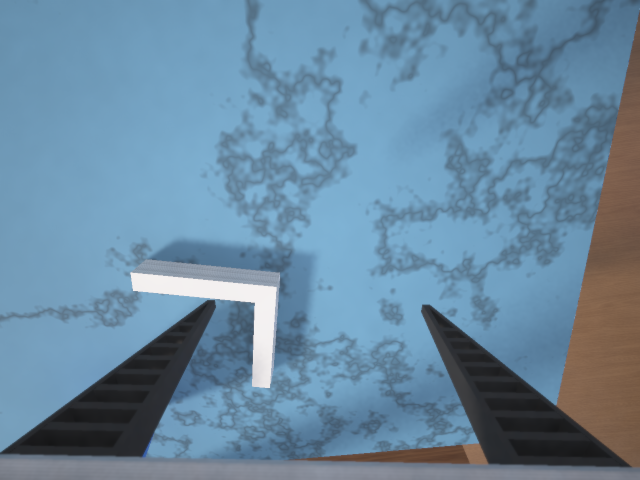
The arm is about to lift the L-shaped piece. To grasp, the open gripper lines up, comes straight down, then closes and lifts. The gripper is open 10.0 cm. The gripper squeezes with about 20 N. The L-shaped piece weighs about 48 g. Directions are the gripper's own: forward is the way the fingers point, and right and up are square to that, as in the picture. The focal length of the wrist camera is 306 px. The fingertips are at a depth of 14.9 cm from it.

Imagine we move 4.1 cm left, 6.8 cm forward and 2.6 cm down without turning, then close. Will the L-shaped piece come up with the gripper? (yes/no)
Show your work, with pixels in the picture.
Open fingertips: [193, 278] and [332, 281]
Their height above the table: 1.0 cm
Way in: a finger hits the L-shaped piece at [183, 288].
Answer: no

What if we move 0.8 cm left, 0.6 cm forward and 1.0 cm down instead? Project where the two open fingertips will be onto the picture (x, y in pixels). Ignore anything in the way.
[206, 312] and [400, 316]

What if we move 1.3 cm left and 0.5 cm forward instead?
[192, 297] and [391, 301]
